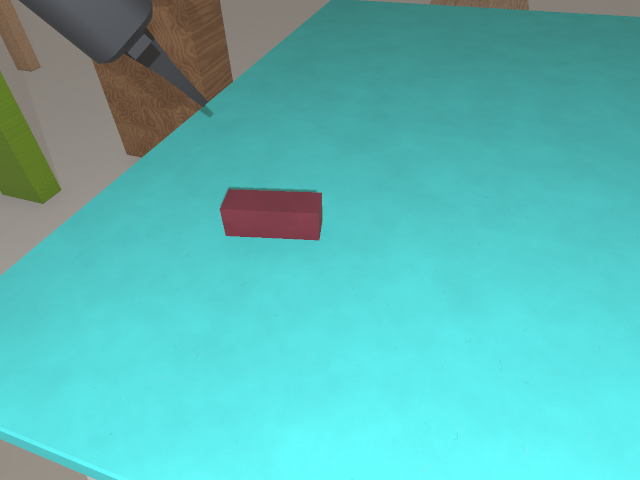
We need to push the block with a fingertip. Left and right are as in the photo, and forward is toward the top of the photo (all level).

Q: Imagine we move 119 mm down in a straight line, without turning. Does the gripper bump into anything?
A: Yes.
